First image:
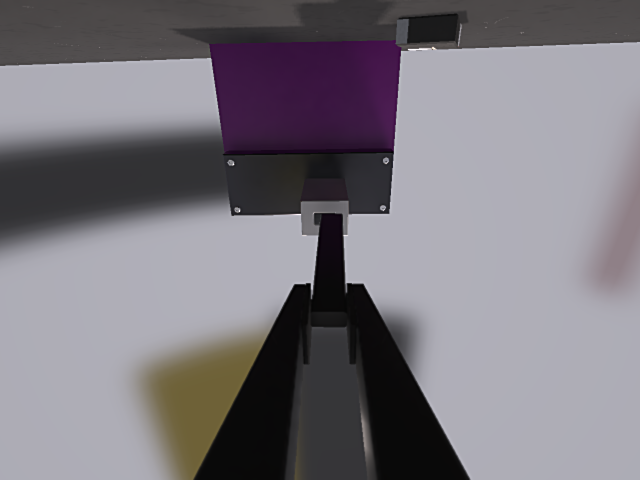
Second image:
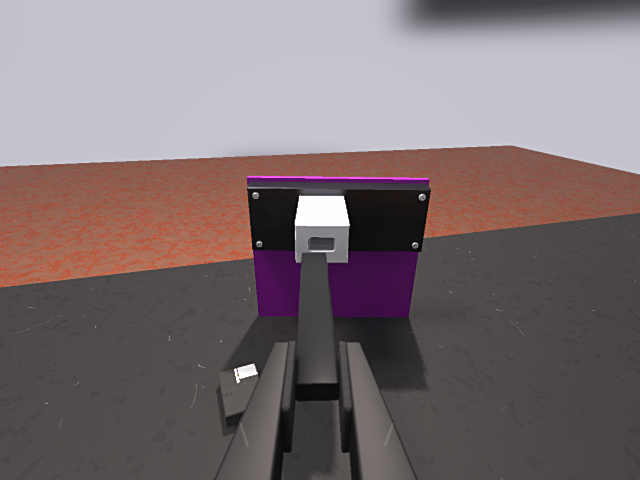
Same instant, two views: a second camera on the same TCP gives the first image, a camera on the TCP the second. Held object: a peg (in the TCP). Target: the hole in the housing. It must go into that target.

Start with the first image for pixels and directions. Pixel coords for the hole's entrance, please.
(324, 218)

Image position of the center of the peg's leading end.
(331, 218)

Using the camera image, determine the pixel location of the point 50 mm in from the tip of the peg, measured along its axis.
(330, 264)

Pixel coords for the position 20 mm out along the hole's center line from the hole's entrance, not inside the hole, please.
(324, 232)

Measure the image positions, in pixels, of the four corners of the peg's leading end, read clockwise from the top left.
(320, 213), (342, 213), (342, 224), (320, 224)

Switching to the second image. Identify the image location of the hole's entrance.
(321, 244)

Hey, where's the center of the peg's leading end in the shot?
(314, 258)

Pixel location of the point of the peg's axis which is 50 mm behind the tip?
(315, 315)

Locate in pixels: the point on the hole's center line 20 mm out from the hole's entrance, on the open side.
(322, 262)

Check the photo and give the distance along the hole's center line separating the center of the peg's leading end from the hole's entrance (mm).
9.2 mm

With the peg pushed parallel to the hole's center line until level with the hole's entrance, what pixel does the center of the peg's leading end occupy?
(314, 250)

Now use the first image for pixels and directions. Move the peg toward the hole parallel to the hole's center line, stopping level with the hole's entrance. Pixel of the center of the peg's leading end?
(331, 213)

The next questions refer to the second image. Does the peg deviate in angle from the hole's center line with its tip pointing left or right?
left

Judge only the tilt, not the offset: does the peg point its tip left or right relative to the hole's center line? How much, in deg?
left, 2°

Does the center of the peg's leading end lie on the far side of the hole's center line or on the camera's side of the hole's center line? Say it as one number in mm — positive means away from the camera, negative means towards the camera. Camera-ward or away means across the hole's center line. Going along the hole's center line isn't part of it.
3.5

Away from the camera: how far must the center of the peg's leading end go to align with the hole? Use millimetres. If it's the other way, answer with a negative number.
-3.5

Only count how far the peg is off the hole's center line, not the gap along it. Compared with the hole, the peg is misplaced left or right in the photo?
Left

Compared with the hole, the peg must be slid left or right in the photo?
Right

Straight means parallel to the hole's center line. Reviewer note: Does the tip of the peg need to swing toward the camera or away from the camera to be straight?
The tip needs to swing 2° toward the camera.

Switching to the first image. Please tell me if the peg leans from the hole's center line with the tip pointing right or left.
right

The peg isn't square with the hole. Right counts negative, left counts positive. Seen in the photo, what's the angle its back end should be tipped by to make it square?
-2°
